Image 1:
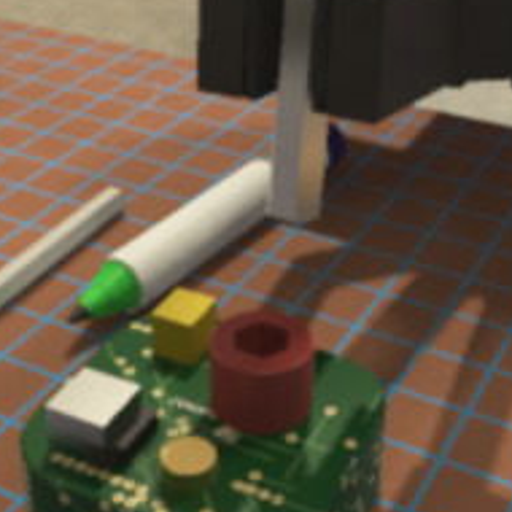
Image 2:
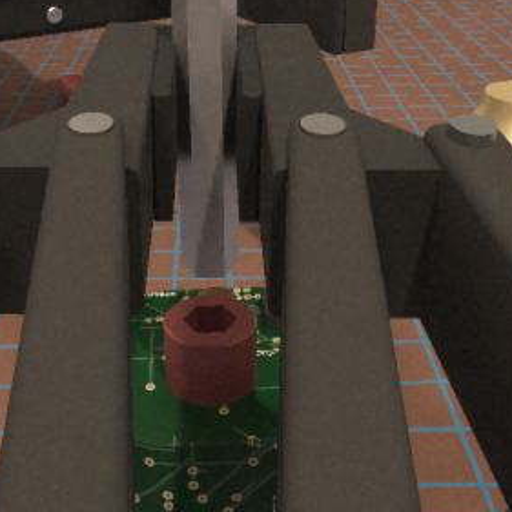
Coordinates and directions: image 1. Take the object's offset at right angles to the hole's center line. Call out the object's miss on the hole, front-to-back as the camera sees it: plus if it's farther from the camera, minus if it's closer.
+9.5 mm
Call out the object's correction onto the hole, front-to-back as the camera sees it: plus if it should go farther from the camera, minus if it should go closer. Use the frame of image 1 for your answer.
-9.5 mm
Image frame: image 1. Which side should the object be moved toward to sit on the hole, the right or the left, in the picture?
left
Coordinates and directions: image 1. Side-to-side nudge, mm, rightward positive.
-4.4 mm
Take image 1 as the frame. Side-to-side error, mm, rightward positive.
4.4 mm
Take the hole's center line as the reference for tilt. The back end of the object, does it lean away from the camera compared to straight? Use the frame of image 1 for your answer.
Yes
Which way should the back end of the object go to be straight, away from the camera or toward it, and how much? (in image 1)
Toward the camera, 7 degrees.
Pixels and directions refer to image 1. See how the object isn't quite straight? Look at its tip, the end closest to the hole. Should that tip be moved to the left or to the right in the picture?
Right
